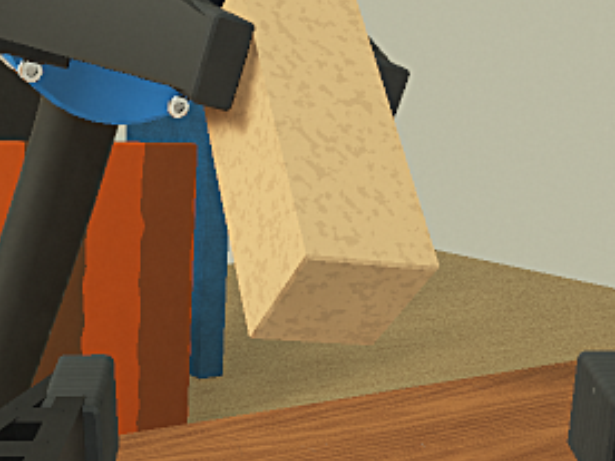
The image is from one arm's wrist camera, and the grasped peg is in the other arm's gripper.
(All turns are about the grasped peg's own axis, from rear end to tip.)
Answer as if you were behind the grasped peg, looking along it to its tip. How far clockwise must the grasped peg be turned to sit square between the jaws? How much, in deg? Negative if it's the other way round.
-7

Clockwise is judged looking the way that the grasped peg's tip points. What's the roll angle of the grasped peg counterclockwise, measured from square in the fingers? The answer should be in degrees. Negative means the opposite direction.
-7
